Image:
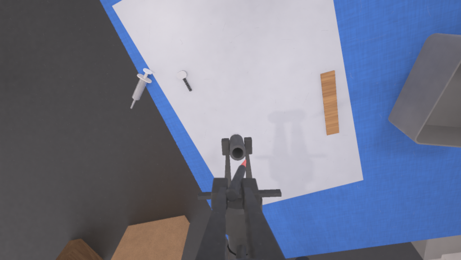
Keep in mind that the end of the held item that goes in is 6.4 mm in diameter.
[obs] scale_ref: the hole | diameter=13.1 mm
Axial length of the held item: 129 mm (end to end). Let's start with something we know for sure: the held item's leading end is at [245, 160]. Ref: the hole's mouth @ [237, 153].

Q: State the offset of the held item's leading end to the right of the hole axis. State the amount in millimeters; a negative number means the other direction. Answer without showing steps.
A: 7.4
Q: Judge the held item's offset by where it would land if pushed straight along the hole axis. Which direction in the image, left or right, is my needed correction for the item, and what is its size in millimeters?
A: Left, 7.4 mm
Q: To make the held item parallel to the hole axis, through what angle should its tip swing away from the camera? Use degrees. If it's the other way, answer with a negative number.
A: -13
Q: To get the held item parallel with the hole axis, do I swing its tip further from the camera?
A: no
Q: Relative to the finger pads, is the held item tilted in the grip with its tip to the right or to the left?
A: right
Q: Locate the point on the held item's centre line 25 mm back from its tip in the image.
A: [244, 163]
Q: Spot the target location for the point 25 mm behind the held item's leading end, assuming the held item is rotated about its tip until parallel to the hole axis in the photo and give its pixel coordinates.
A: [247, 168]
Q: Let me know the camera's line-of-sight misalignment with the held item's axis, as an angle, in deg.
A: 9°
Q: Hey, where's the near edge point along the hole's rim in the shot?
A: [236, 147]
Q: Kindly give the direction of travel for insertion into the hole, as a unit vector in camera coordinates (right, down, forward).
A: [-0.01, -0.23, 0.97]
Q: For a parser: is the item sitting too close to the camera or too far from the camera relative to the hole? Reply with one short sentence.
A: It is too far from the camera.
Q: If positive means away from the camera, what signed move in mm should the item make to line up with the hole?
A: -6.7 mm
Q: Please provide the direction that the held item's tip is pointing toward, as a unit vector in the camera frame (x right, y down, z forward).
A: [0.13, -0.02, 0.99]
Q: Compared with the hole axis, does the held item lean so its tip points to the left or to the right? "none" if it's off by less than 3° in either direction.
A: right
